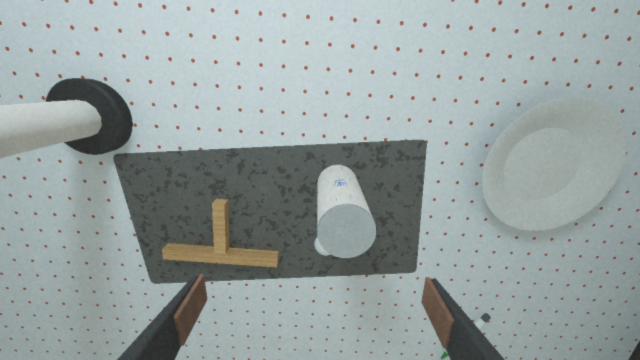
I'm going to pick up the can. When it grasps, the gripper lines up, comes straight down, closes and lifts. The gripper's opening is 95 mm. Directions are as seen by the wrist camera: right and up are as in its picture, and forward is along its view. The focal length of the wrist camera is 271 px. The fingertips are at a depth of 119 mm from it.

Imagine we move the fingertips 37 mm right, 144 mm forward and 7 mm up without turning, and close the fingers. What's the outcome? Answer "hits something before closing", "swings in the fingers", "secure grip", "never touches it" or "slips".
secure grip

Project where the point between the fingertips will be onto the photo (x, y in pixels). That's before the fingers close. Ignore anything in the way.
(356, 221)

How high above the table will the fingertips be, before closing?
114 mm
